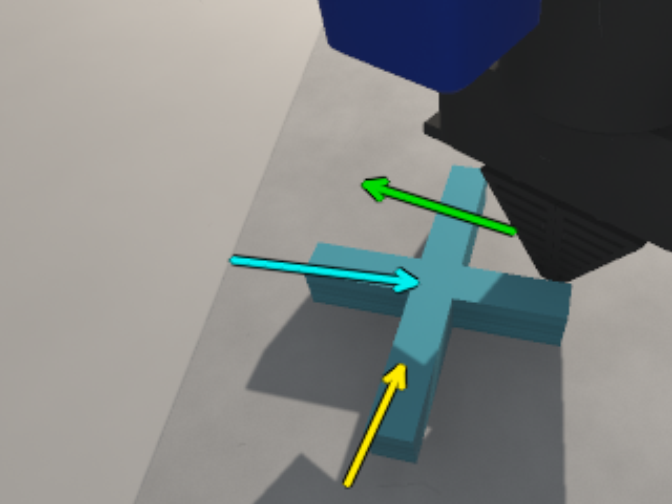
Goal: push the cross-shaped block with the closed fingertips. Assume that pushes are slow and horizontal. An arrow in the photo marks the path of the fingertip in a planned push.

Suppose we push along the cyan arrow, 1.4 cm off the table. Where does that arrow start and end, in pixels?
From (233, 260) to (414, 282)

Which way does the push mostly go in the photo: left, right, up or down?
right

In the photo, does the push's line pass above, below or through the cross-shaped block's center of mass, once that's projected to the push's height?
Through it

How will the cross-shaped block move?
It slides along with almost no turn.
